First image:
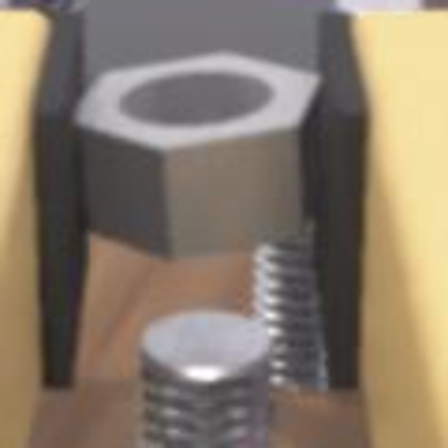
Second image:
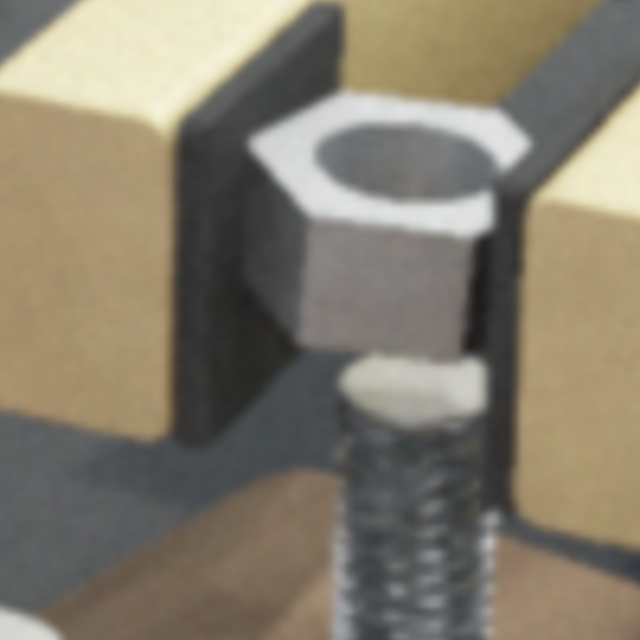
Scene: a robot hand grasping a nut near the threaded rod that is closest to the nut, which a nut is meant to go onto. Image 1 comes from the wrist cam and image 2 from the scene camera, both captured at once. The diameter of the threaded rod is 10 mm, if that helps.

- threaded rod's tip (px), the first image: [206, 340]
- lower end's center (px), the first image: [204, 209]
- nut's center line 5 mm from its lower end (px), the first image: [199, 144]
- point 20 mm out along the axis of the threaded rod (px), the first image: [207, 72]
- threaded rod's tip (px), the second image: [419, 384]
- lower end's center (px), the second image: [393, 295]
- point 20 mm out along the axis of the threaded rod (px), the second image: [429, 71]
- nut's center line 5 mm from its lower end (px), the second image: [401, 217]
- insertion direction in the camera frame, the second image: [-0.01, 0.82, 0.57]
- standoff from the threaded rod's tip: 8.0 mm
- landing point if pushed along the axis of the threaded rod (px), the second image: [389, 418]
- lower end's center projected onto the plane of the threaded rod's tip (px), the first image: [204, 309]
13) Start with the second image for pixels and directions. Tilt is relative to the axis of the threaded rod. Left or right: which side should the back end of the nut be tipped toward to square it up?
Left
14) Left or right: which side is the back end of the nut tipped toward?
Right
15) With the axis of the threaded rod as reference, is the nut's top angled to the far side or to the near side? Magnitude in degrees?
1 degree to the near side
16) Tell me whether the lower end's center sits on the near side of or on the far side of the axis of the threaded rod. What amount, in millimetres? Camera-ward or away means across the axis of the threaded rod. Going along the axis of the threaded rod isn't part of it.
4.6 mm to the near side
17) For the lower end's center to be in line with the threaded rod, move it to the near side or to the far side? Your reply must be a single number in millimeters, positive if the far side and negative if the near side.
4.6
